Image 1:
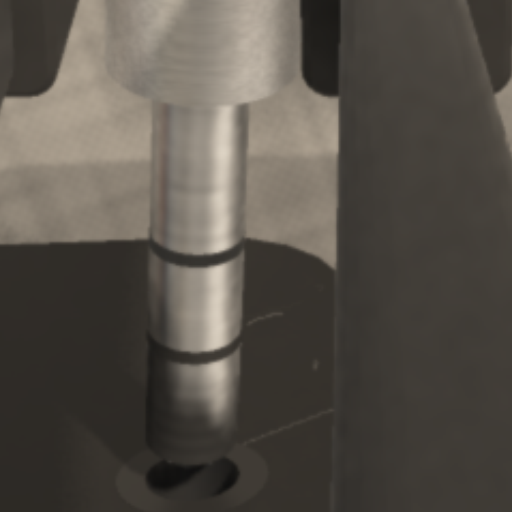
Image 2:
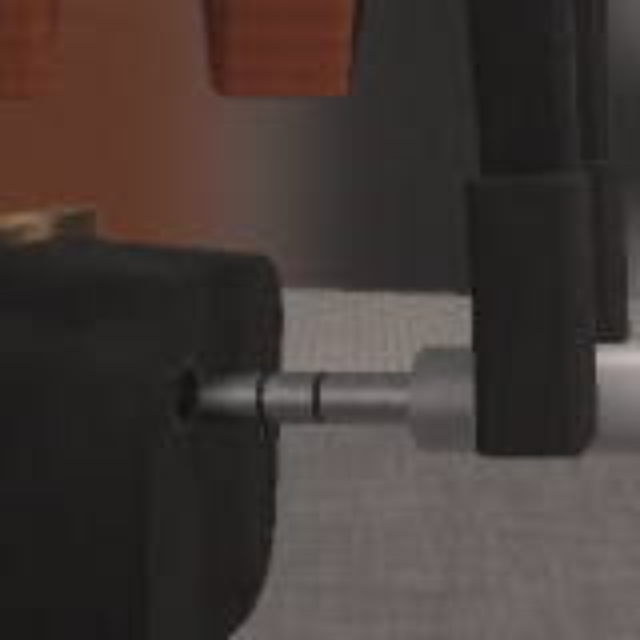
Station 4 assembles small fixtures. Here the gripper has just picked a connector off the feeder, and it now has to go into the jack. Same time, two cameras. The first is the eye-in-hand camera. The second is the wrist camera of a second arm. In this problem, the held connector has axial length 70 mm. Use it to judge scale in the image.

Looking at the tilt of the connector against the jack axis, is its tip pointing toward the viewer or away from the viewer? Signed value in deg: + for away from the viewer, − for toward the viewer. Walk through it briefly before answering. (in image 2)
If it were straight, the connector would be seen about 68° from end-on
It's seen about 62° from end-on
Its back end leans 68 - 62 = 6° toward the viewer, so its tip points away from the viewer
Final answer: 6

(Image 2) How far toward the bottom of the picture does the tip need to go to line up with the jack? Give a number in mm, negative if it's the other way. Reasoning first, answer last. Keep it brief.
Tip at (203, 396), jack at (186, 394)
Gap along the axis ≈ 2.3 mm
Pushed straight in, it lands at (186, 393)
Its miss has a component of 0.9 px toward the top of the picture
Scale that way ≈ 7.8 px/mm
Offset = 0.9 / 7.8 = 0.1 mm
Final answer: 0.1

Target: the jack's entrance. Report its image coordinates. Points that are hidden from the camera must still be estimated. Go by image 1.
(192, 476)

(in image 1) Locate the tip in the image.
(190, 448)

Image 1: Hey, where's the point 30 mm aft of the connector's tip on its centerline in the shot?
(202, 61)

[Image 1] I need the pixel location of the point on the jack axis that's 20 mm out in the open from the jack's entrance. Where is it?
(175, 211)

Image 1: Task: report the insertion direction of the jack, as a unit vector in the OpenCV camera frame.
[0.04, 0.97, 0.25]

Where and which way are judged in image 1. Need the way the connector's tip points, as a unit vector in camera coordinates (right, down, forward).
[-0.05, 0.93, 0.37]

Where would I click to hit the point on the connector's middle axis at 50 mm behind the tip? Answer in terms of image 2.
(590, 398)

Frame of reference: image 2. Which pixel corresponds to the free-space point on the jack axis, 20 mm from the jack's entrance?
(336, 413)

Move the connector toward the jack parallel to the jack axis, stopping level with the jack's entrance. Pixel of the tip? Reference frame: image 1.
(192, 477)

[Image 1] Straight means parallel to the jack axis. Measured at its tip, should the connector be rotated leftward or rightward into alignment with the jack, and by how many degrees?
Rightward, 4°
